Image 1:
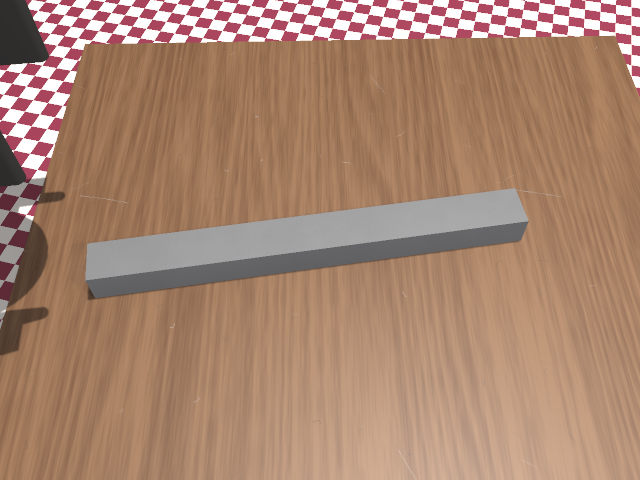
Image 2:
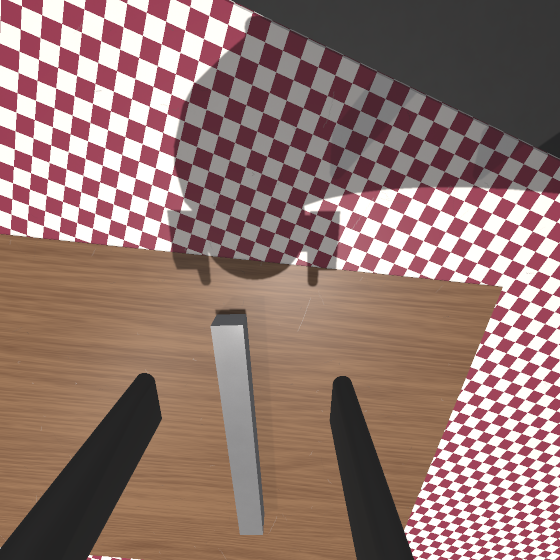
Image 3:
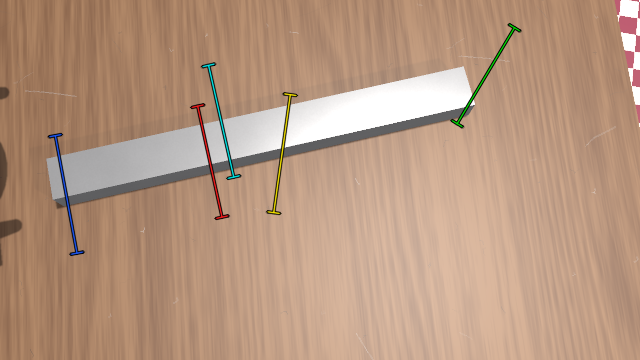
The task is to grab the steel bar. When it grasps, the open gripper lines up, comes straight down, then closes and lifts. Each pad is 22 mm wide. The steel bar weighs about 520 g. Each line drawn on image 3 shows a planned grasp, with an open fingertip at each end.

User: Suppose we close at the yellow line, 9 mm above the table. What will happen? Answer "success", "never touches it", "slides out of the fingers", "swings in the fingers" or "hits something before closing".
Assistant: slides out of the fingers
